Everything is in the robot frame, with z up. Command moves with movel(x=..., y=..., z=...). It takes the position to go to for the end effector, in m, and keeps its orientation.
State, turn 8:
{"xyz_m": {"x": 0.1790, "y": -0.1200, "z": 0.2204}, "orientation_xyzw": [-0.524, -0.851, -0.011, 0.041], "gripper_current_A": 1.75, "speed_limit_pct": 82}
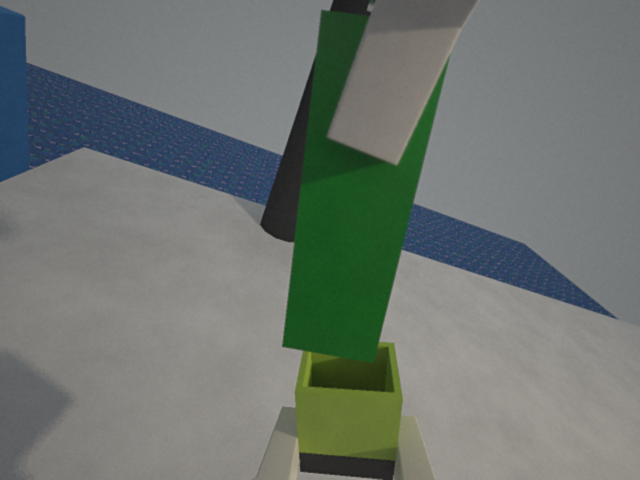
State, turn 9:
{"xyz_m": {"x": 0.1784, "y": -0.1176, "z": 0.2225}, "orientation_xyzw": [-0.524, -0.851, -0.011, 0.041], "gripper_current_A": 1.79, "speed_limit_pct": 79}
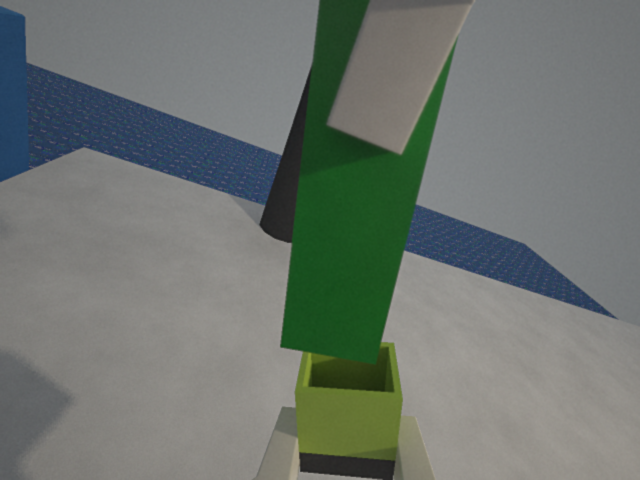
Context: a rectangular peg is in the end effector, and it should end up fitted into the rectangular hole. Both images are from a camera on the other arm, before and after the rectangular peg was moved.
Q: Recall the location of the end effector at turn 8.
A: {"x": 0.1790, "y": -0.1200, "z": 0.2204}
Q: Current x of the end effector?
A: 0.1784
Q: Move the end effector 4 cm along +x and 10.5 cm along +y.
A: movel(x=0.2184, y=-0.0126, z=0.2225)
